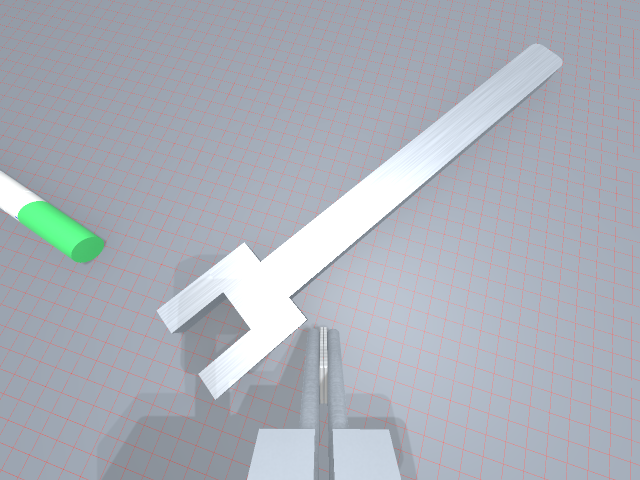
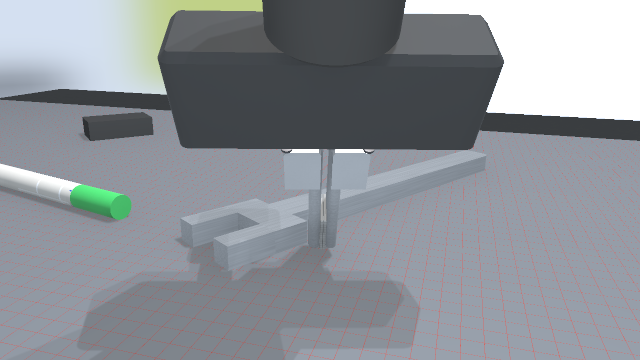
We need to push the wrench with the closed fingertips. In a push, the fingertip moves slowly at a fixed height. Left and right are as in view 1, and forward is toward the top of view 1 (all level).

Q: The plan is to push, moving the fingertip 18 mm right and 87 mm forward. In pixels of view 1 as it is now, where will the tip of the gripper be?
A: [354, 180]

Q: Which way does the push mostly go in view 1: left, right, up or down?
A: up

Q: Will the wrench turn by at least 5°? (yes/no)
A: yes

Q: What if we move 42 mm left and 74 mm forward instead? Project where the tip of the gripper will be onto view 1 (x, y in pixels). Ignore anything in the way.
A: [247, 202]

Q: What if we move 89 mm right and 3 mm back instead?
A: [509, 349]

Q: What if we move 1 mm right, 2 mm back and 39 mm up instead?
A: [326, 358]
